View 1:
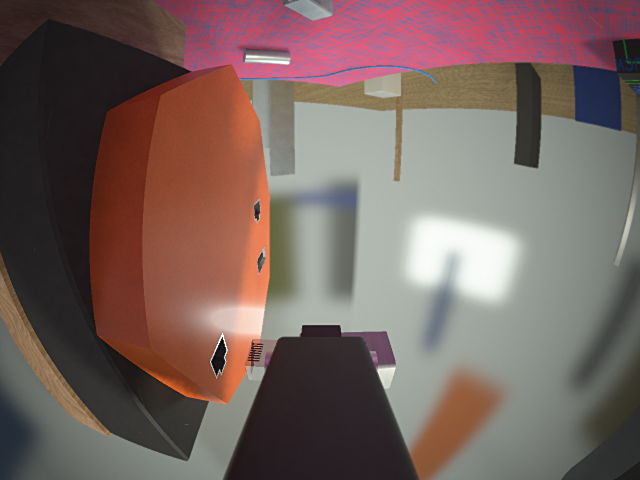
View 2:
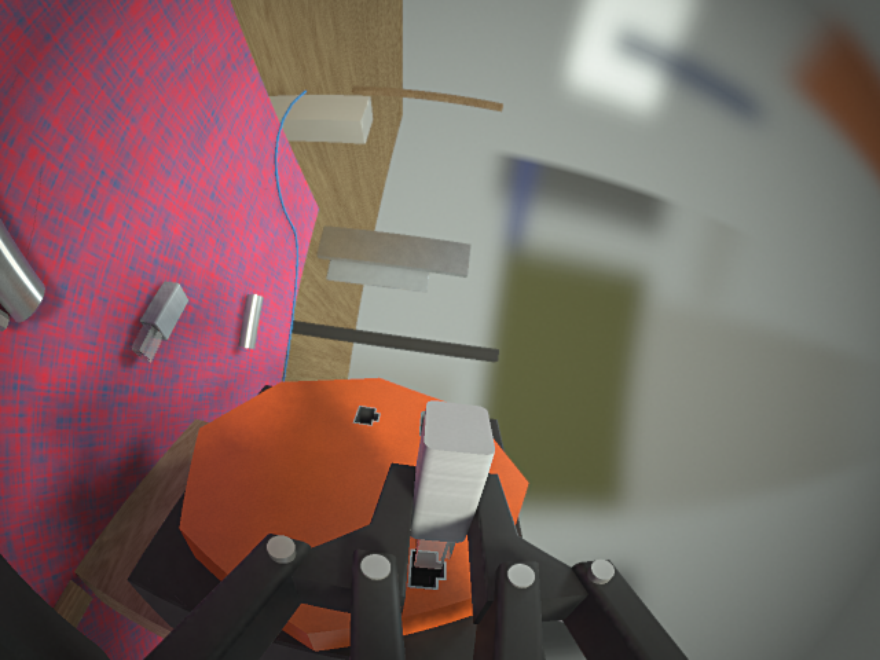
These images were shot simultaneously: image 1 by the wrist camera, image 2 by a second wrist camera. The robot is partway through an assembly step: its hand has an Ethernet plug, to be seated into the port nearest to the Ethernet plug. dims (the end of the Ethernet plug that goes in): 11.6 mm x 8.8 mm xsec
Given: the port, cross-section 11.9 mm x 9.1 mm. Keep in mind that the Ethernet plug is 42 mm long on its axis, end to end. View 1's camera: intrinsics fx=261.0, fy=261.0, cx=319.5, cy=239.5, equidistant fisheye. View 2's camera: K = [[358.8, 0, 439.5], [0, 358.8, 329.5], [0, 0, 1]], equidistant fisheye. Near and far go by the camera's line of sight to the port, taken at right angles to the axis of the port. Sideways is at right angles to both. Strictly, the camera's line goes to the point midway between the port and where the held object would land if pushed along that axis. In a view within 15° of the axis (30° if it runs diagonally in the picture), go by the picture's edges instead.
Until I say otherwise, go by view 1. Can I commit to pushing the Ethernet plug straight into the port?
Yes. It's lined up and straight, so guide it straight in.
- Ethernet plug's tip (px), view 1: (250, 358)
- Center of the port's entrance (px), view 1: (219, 355)
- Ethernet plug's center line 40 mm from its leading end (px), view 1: (382, 359)
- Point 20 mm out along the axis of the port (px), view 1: (281, 360)
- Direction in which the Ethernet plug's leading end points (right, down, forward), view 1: [-1.00, 0.00, 0.00]
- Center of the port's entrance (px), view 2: (423, 569)
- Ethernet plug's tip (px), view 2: (428, 550)
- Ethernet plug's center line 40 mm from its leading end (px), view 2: (457, 432)
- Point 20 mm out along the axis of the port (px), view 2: (433, 529)
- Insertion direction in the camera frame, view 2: [-0.15, 0.92, 0.36]
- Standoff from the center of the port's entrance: 10 mm
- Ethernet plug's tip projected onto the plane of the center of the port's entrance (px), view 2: (423, 569)
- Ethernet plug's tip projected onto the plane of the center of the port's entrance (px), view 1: (219, 355)
